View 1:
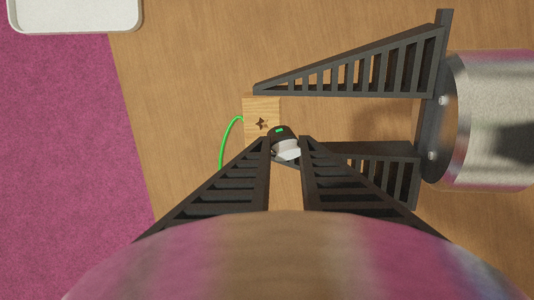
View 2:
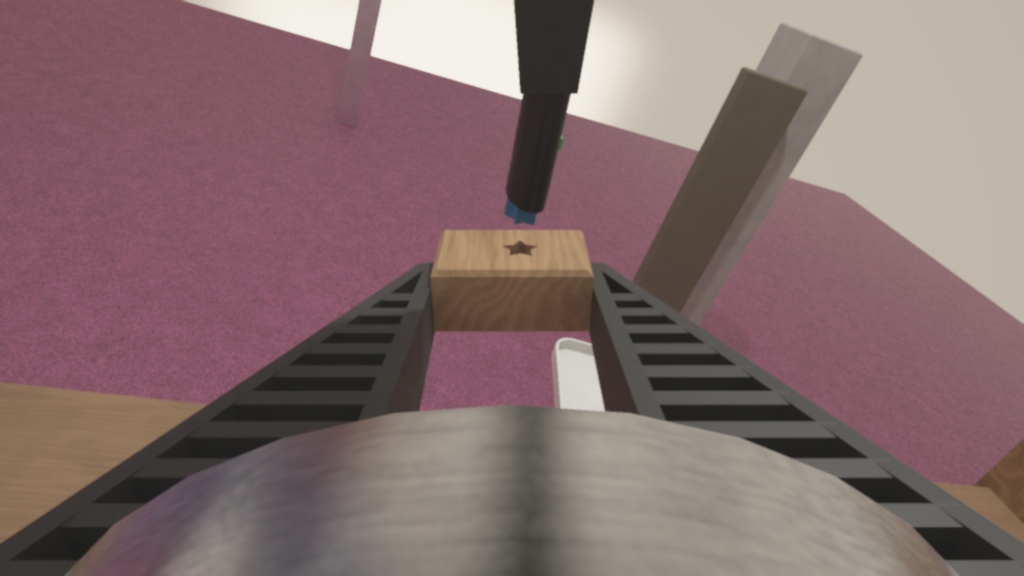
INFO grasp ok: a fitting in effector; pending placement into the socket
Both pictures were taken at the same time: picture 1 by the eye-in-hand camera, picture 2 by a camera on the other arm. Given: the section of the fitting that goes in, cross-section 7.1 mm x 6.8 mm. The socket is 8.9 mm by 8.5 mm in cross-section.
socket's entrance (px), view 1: [262, 123]
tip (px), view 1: [277, 130]
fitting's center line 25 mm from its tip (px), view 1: [282, 141]
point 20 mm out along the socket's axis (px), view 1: [260, 136]
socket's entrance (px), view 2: [520, 248]
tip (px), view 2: [520, 218]
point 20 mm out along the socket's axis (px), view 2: [520, 168]
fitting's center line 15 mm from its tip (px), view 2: [533, 154]
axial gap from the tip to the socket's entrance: 12.2 mm
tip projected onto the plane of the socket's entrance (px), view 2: [520, 267]
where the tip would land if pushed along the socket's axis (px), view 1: [277, 123]
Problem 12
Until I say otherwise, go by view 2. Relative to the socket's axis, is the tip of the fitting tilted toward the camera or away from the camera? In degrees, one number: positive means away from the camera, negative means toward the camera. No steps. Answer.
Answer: +6.8
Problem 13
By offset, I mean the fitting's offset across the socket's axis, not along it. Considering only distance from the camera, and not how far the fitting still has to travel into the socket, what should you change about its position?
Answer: Move it farther from the camera
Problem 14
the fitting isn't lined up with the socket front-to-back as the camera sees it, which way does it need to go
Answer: back, away from the camera
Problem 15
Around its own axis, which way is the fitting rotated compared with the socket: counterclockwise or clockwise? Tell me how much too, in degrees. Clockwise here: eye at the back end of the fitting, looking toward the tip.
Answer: 13.5 degrees counterclockwise
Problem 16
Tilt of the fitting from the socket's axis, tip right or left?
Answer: left
